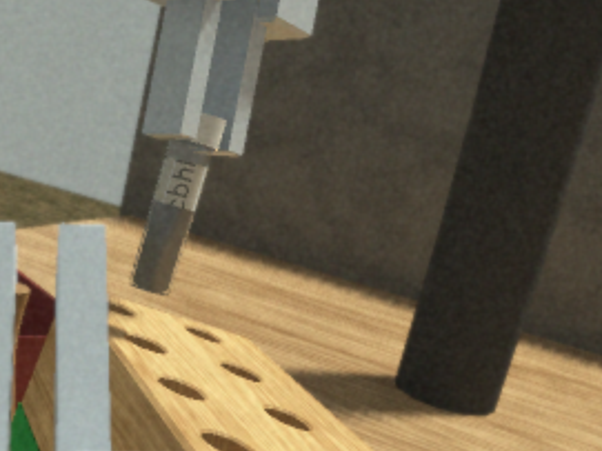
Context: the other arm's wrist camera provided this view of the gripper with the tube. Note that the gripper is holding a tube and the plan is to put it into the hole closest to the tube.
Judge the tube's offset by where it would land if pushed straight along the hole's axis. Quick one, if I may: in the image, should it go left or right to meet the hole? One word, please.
right
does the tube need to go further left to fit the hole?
no
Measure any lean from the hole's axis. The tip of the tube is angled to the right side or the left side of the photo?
It is angled to the right side.
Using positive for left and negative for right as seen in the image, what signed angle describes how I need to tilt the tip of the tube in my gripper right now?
6°
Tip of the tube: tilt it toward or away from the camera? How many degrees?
Away, 5°
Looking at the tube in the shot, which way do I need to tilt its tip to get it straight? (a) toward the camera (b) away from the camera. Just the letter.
b
